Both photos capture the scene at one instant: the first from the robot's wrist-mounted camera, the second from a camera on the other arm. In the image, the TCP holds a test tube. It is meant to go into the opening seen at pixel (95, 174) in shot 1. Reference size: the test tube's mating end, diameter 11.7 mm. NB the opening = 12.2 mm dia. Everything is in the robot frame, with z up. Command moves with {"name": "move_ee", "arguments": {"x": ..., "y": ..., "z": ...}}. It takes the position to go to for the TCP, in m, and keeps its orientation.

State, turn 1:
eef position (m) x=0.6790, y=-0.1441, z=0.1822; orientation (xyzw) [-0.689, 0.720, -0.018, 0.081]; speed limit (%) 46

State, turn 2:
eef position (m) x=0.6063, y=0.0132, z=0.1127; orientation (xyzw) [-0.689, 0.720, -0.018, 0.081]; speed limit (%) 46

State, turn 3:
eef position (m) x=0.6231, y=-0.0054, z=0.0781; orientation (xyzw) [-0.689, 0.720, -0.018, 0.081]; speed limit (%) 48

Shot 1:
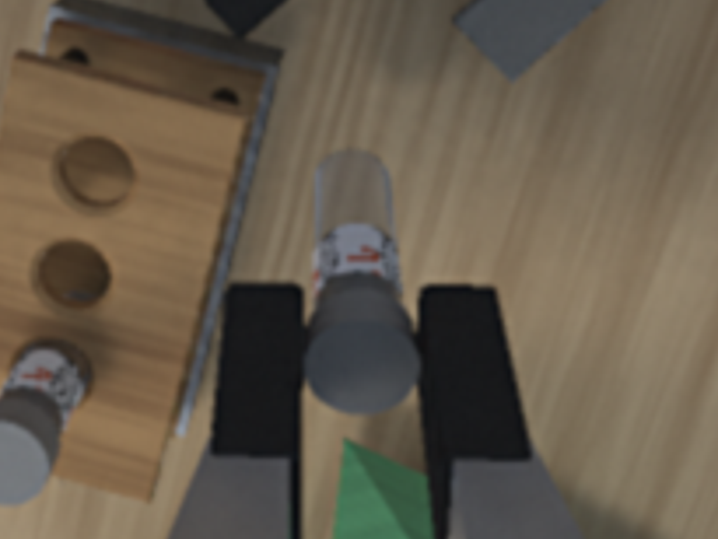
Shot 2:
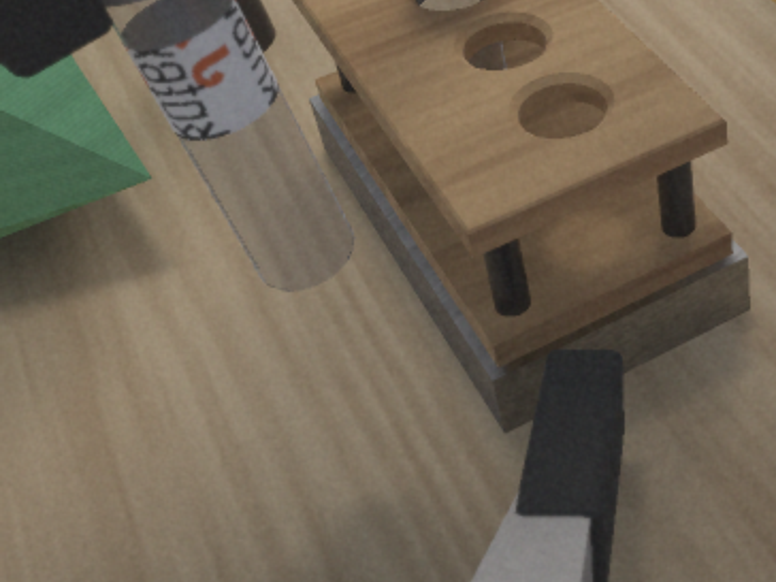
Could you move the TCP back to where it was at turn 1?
{"name": "move_ee", "arguments": {"x": 0.6790, "y": -0.1441, "z": 0.1822}}
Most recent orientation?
[-0.689, 0.720, -0.018, 0.081]
